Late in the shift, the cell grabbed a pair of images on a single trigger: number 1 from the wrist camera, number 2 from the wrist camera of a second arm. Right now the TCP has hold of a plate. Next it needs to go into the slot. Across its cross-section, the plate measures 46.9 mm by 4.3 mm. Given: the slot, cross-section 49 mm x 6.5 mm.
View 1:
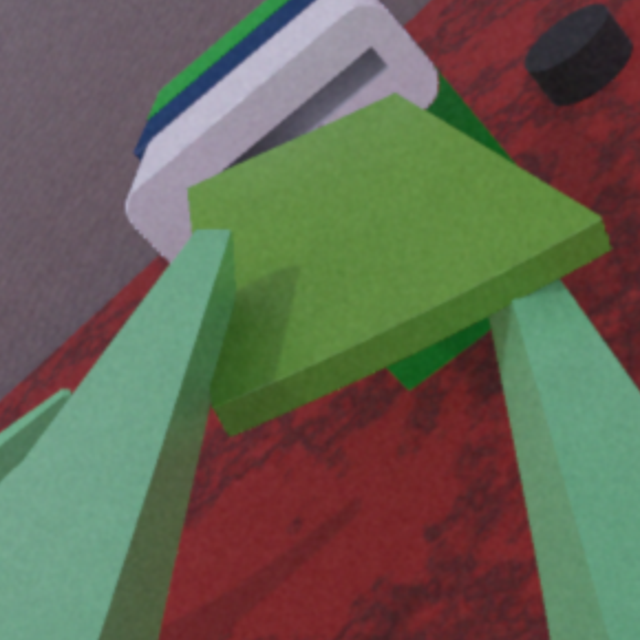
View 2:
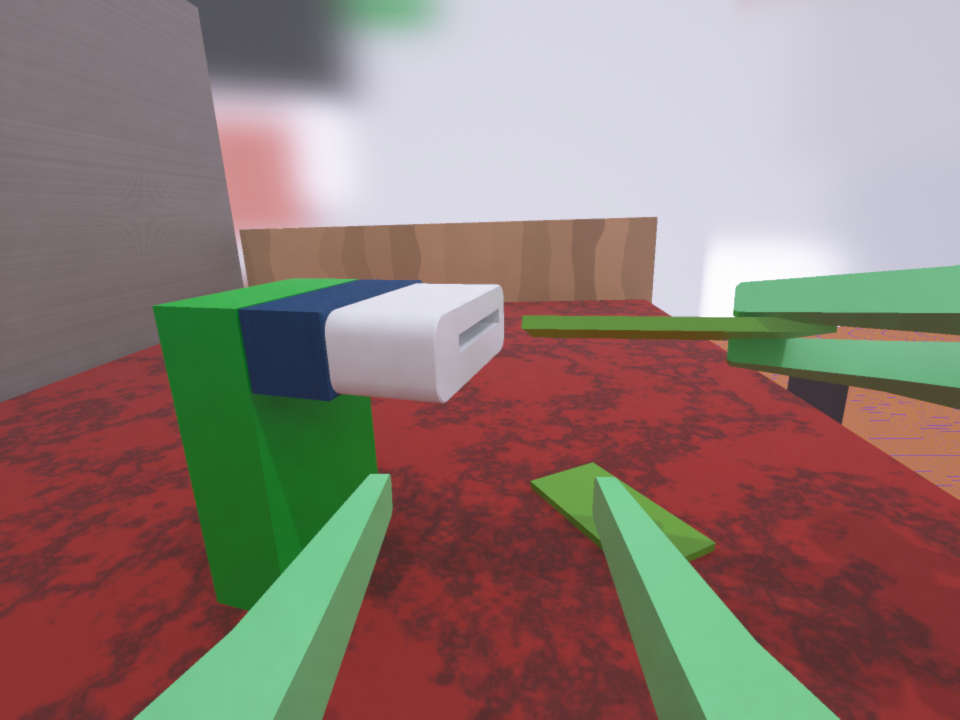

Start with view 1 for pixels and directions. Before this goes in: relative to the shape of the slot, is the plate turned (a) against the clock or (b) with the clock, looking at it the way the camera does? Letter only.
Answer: b
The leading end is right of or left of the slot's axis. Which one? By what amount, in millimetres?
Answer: Left, 0.7 mm
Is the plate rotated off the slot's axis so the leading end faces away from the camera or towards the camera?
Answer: Away
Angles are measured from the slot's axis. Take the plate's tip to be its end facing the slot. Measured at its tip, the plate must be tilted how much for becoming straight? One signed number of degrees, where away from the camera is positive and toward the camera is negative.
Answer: -4°
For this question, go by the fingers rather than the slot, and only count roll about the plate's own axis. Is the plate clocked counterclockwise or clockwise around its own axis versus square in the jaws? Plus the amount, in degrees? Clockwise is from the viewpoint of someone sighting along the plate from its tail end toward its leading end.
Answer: Counterclockwise, 23°
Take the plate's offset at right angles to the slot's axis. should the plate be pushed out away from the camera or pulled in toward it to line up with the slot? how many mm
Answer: pushed out away from the camera, 0.6 mm
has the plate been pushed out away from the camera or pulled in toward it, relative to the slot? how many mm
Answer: pulled in toward the camera, 0.6 mm
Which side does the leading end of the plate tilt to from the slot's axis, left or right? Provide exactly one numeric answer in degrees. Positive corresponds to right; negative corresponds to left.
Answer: -7
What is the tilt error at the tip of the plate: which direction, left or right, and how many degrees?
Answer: Left, 7°
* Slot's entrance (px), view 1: [296, 127]
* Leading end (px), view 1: [296, 149]
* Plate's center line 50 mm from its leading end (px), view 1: [343, 220]
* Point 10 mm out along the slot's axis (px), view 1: [298, 140]
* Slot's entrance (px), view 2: [481, 328]
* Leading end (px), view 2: [527, 327]
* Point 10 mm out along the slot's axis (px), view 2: [506, 329]
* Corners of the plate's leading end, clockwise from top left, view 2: [521, 315], [532, 327], [532, 337], [521, 328]
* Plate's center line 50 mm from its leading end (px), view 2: [669, 329]
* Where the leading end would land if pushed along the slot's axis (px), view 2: [481, 325]
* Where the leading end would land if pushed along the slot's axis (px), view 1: [292, 124]
